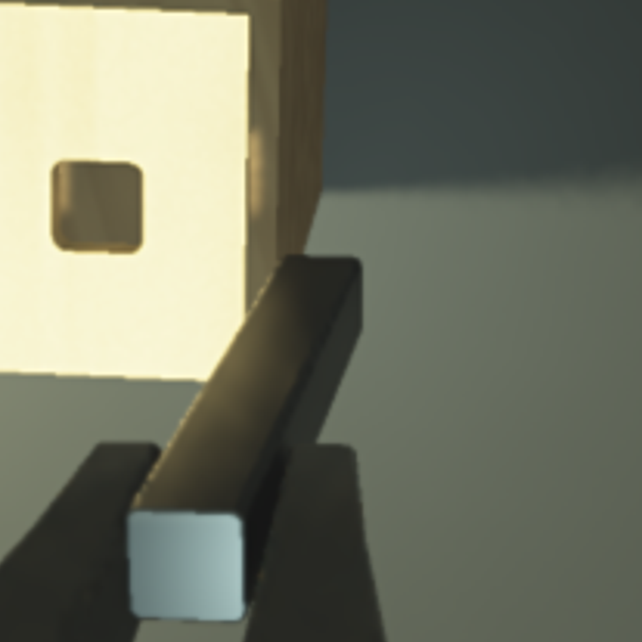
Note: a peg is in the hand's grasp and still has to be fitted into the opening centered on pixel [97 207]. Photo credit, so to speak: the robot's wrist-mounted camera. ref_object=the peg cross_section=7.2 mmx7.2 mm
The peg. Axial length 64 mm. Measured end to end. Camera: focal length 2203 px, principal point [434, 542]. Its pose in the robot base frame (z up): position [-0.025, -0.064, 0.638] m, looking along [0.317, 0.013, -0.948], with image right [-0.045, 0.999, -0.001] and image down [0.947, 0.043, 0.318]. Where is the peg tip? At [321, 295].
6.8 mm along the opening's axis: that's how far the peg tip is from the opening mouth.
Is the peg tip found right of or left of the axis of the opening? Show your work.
Tip at [321, 295], opening at [97, 207]
Gap along the axis ≈ 6.8 mm
Pushed straight in, it lands at [324, 279]
Its miss has a component of 224.8 px right
Scale that way ≈ 11.34 px/mm
Offset = 224.8 / 11.34 = 19.8 mm
So: right
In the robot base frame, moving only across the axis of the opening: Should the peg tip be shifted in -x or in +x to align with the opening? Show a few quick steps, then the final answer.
Move right ≈ -19.8 mm, along [-0.04, 1.00, 0.00]
Move down in the image ≈ -6.4 mm, along [1.00, 0.04, 0.00]
x: -19.8 × -0.04 + -6.4 × 1.0 = -5.6 mm
So: -x
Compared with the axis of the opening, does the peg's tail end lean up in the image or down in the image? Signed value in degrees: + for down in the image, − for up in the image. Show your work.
Tip at [321, 295]
50 mm back along its center line: [224, 490]
If it were straight, that would be at [282, 460]
The difference has a component of 30.5 px down in the image
At about 14.89 px/mm, that's 30.5 / 14.89 = 2.0 mm
Its tail end leans asin(2.0 / 50) = 2° that way, so its tip points up in the image
So: 2
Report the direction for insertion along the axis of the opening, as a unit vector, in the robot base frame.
[0.00, 0.00, -1.00]
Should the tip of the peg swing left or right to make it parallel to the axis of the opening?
left
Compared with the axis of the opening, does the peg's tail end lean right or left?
left
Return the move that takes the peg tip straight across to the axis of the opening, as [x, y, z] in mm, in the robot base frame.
[-5.5, -20.1, 0.0]
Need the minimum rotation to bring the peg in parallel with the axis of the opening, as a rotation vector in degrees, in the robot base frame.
[-4, -3, 0]
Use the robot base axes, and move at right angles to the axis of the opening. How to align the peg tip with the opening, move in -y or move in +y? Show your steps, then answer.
Move right ≈ -19.8 mm, along [-0.04, 1.00, 0.00]
Move down in the image ≈ -6.4 mm, along [1.00, 0.04, 0.00]
y: -19.8 × 1.0 + -6.4 × 0.04 = -20.1 mm
So: -y
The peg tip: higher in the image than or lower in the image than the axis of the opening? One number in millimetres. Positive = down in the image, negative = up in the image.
6.4
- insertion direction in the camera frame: [0.00, -0.32, 0.95]
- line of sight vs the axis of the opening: 13°
